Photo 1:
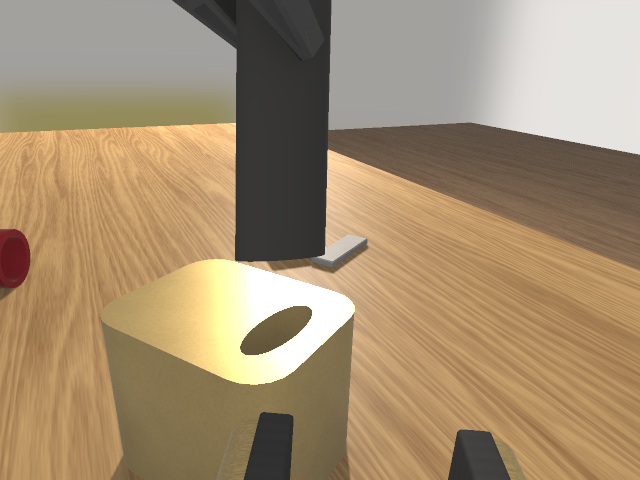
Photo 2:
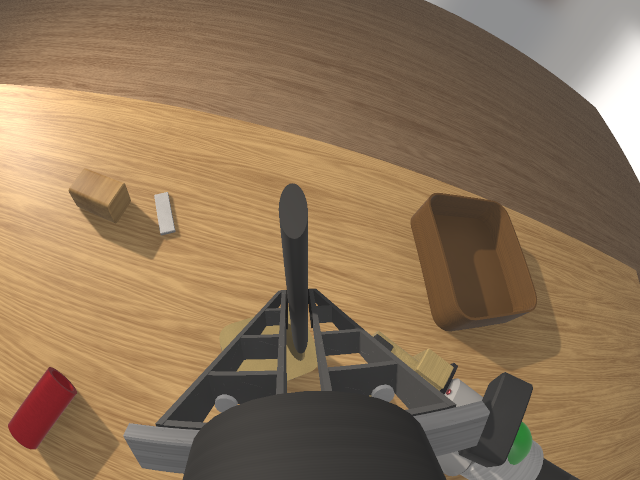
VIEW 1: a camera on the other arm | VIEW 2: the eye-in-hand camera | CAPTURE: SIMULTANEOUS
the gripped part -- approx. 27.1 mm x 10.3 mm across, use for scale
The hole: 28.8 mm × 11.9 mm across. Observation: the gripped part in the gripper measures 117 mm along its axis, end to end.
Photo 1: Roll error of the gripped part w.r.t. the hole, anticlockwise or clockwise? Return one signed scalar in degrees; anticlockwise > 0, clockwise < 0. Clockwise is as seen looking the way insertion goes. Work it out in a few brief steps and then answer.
Across its tip, its midline runs from [237, 260] to [322, 253]
Matched to the hole, that would run from [250, 263] to [309, 251]
So it's rolled about 20° clockwise
Final answer: -20

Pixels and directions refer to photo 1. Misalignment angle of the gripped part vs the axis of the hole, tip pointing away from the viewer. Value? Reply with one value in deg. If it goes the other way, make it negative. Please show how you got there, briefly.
If it were straight, the gripped part would be seen about 66° from end-on
It's seen about 82° from end-on
Its back end leans 82 - 66 = 16° away from the viewer, so its tip points toward the viewer
Final answer: -16

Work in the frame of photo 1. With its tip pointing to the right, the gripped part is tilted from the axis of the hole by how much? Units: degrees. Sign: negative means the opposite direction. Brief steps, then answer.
Tip at [282, 256]
30 mm back along its center line: [284, 138]
If it were straight, that would be at [282, 139]
The difference has a component of 2.7 px to the right
At about 4.14 px/mm, that's 2.7 / 4.14 = 0.7 mm
Its back end leans asin(0.7 / 30) = 1° that way, so its tip points to the left
Final answer: -1
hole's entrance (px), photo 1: [278, 328]
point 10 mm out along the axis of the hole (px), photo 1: [278, 295]
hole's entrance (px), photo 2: [294, 342]
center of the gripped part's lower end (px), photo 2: [300, 334]
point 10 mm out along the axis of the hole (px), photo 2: [296, 339]
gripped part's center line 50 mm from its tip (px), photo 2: [297, 298]
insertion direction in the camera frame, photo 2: [-0.25, 0.47, 0.84]
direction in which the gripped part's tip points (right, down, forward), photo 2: [-0.03, 0.62, 0.78]
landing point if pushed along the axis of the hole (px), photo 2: [294, 340]
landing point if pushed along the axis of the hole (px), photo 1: [283, 326]

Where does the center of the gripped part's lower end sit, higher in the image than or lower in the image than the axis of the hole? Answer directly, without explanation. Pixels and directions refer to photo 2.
higher

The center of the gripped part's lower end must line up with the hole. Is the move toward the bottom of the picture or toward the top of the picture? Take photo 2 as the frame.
down
